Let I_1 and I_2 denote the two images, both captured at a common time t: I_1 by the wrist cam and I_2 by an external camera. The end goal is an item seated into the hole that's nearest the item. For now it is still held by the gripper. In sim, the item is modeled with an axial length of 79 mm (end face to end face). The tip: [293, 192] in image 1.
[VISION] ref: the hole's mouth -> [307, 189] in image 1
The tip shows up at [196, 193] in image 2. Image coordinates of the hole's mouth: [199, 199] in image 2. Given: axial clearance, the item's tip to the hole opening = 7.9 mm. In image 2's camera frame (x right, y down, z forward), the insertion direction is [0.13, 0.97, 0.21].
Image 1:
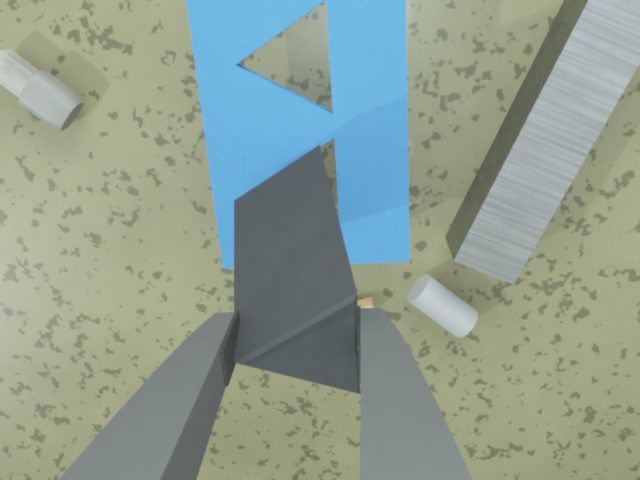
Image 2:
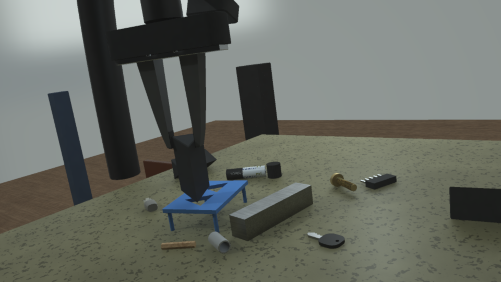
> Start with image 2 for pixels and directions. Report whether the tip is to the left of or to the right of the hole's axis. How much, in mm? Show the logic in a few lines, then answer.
Tip at [196, 193], hole at [199, 199]
Gap along the axis ≈ 7.9 mm
Pushed straight in, it lands at [197, 199]
Its miss has a component of 2.5 px left
Scale that way ≈ 0.81 px/mm
Offset = 2.5 / 0.81 = 3.1 mm
Answer: 3.1 mm left
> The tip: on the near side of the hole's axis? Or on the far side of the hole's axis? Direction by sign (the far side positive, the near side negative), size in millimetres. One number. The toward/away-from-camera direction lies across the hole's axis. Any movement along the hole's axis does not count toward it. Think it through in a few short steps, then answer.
Image 2: tip at [196, 193], hole at [199, 199]
Image 1: tip at [293, 192], hole at [307, 189]
Let g be the gap along the axis, d the offset away from image 2's camera, and s the offset to the right in image 2
s ≈ -3.1 mm
In image 2 it looks 8.7 mm out along the axis: 0.94 g + 0.33 d = 8.7
In image 1 it looks -4.8 mm across the axis (right is positive): -0.77 d + 0.64 s = -4.8
Solving: g = 8.0 mm, d = 3.7 mm
Answer: 3.7
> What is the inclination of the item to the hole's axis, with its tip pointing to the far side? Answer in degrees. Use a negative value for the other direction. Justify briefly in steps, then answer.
If it were straight, the item would be seen about 72° from end-on
It's seen about 55° from end-on
Its back end leans 72 - 55 = 17° to the near side, so its tip points to the far side
Answer: 17
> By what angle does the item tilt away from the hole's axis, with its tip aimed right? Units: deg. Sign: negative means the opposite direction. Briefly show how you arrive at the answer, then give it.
Tip at [196, 193]
50 mm back along its center line: [190, 159]
If it were straight, that would be at [189, 154]
The difference has a component of 0.2 px right
At about 0.84 px/mm, that's 0.2 / 0.84 = 0.2 mm
Its back end leans asin(0.2 / 50) = 0° that way
Answer: 0
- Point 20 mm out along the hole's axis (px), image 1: [303, 206]
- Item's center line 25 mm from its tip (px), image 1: [299, 232]
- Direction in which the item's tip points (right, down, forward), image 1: [-0.11, -0.58, 0.81]
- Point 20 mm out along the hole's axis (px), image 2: [197, 184]
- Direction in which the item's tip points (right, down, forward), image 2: [0.07, 0.87, 0.48]
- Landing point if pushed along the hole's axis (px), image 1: [295, 186]
